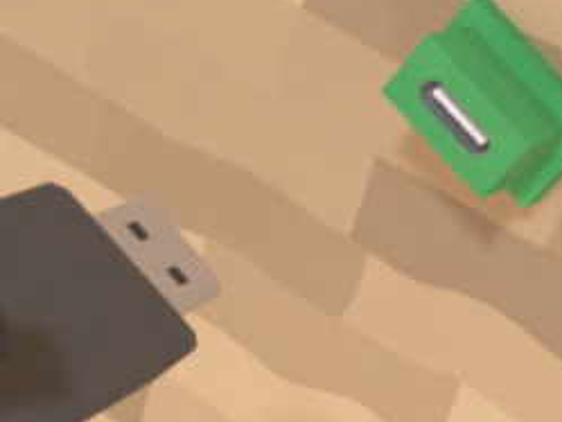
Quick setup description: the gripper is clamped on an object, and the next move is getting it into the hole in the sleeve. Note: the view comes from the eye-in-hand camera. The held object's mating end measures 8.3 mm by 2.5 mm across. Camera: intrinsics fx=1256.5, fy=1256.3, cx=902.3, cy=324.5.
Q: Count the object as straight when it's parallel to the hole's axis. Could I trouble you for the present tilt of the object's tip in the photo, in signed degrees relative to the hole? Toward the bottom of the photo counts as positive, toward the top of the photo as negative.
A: -4°

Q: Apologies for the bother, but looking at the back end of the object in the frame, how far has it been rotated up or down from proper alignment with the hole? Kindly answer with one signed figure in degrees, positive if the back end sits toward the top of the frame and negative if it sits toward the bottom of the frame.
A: -4°

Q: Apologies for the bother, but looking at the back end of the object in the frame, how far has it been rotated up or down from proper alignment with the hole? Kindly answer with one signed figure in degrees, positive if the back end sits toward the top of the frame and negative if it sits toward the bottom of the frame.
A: -4°

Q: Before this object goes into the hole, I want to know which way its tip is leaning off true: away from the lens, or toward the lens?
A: Away from the lens

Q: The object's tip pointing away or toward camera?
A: away

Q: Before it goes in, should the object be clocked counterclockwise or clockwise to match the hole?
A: counterclockwise

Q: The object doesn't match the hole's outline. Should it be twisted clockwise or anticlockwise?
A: anticlockwise

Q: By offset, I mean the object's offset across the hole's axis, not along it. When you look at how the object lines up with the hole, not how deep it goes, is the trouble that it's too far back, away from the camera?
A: No

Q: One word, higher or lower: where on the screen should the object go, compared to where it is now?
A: higher
